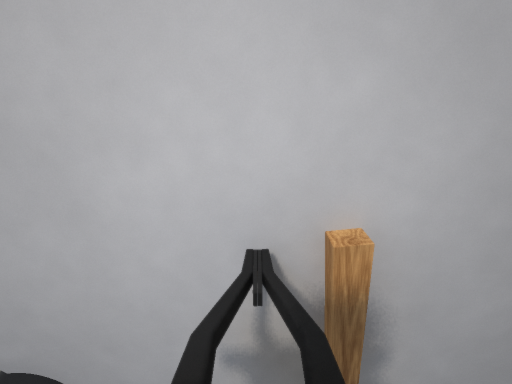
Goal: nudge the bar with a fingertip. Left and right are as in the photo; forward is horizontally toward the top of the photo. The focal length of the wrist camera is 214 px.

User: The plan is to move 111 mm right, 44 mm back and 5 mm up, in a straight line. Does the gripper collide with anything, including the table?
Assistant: Yes
